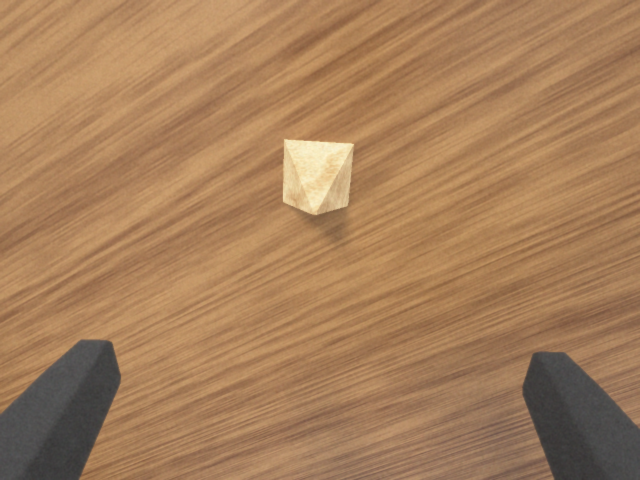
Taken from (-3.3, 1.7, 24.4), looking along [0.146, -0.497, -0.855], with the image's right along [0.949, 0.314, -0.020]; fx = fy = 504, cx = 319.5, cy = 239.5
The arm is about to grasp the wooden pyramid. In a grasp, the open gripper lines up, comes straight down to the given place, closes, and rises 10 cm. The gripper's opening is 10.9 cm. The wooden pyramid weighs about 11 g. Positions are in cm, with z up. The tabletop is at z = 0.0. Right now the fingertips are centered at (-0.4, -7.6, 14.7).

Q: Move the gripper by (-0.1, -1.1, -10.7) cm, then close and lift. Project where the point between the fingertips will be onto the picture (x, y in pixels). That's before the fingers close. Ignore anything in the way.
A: (316, 211)

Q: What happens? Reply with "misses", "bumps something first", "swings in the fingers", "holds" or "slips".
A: holds
